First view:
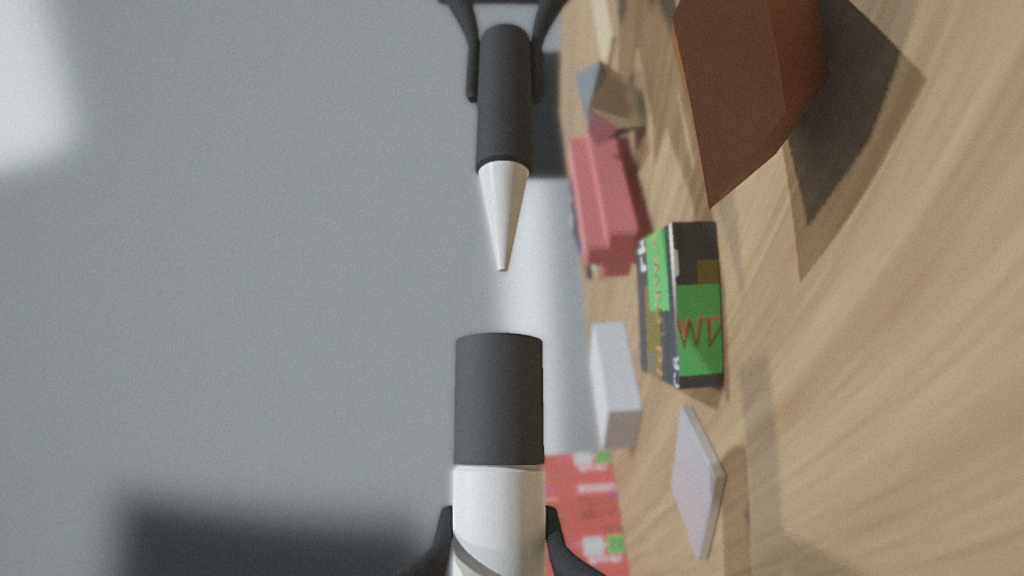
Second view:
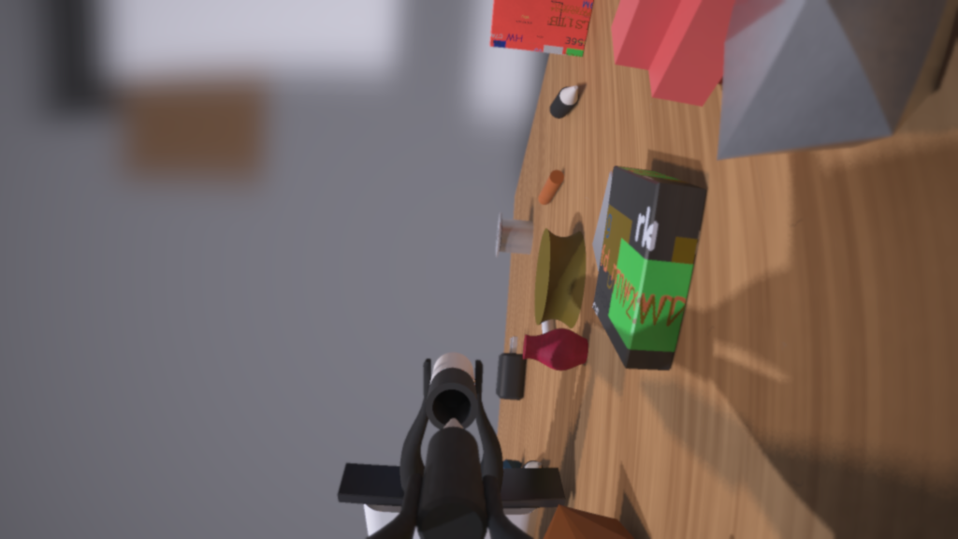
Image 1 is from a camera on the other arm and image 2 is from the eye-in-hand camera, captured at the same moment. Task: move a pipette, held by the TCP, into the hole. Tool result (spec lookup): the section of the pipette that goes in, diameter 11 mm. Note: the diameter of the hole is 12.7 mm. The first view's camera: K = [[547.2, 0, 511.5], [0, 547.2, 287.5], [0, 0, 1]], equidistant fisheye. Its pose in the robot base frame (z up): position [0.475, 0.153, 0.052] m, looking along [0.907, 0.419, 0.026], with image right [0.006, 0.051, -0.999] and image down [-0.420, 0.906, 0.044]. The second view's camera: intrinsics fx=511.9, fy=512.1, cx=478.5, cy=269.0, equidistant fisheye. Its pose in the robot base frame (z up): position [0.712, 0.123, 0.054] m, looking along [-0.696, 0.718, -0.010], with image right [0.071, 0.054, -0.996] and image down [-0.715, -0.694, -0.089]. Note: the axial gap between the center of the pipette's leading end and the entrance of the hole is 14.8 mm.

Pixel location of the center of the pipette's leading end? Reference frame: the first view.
[503, 270]
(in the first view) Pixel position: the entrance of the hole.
[499, 342]
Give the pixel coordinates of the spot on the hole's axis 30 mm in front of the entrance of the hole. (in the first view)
[500, 203]
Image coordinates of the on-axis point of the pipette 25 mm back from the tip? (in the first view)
[504, 164]
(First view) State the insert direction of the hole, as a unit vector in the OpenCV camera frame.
[0.00, 0.95, -0.32]
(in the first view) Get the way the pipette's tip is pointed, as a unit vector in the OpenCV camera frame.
[0.00, 0.95, -0.32]
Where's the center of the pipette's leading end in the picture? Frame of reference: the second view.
[453, 421]
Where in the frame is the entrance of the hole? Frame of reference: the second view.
[451, 407]
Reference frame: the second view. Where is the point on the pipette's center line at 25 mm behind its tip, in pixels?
[453, 452]
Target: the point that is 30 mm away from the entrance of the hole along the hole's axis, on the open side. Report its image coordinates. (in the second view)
[450, 439]
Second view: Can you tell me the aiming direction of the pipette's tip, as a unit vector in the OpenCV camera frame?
[-0.04, -0.01, 1.00]
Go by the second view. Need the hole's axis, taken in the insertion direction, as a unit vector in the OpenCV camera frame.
[-0.04, -0.02, 1.00]
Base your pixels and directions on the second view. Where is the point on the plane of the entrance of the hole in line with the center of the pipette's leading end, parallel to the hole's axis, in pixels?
[454, 408]
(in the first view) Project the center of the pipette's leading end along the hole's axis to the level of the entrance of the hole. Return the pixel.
[503, 342]
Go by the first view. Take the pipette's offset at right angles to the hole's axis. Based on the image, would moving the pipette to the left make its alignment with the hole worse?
No
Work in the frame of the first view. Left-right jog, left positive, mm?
0.7 mm
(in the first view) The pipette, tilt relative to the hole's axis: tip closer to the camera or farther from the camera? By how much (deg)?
0.1 degrees closer
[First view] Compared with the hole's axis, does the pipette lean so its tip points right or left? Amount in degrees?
0.2 degrees left
